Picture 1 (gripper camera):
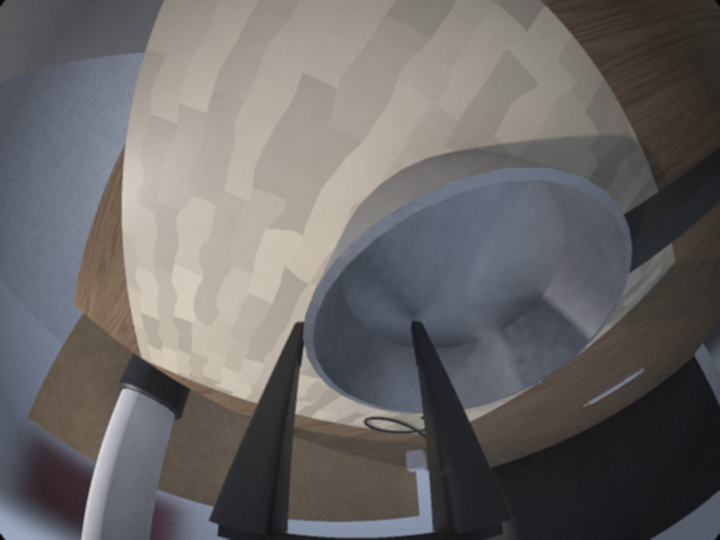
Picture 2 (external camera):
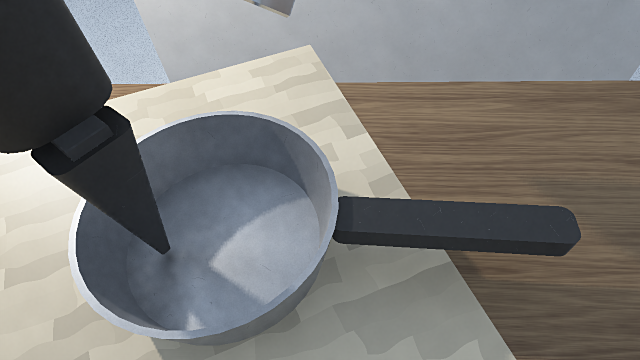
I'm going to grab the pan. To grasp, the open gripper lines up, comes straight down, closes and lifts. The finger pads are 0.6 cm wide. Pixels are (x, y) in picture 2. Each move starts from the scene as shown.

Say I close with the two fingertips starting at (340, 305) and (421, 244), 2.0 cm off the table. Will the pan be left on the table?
Yes

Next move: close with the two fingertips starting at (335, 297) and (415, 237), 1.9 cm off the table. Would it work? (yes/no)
no

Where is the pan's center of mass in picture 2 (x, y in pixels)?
(234, 229)
